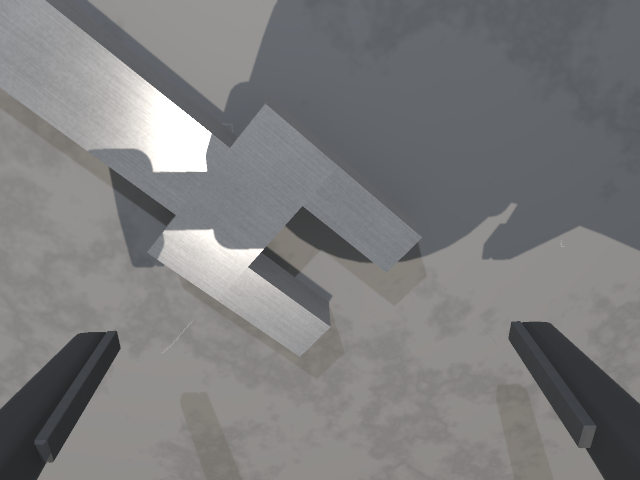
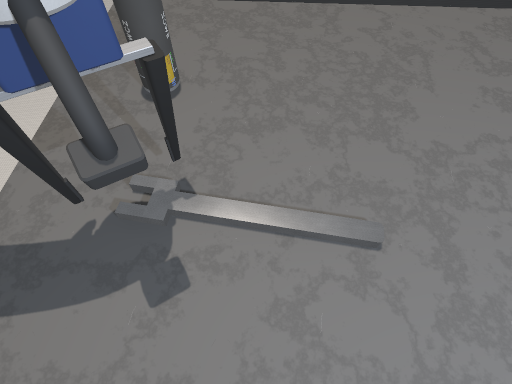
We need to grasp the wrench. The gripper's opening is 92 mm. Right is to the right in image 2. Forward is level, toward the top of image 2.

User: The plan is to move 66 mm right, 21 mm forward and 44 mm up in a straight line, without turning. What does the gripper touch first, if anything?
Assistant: Nothing
